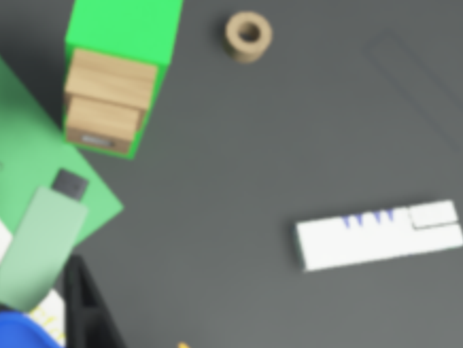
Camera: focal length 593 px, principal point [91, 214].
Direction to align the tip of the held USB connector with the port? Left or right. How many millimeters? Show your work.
Leading end at [75, 174], port at [97, 141]
Gap along the axis ≈ 10.5 mm
Pushed straight in, it lands at [84, 135]
Its miss has a component of 14.7 px left
Scale that way ≈ 3.98 px/mm
Offset = 14.7 / 3.98 = 3.7 mm
Answer: 3.7 mm right

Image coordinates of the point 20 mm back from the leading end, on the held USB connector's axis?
[40, 246]

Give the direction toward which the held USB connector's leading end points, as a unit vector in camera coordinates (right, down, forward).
[0.41, -0.88, 0.24]

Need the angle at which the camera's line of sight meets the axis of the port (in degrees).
69

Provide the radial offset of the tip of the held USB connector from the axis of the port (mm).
4.0
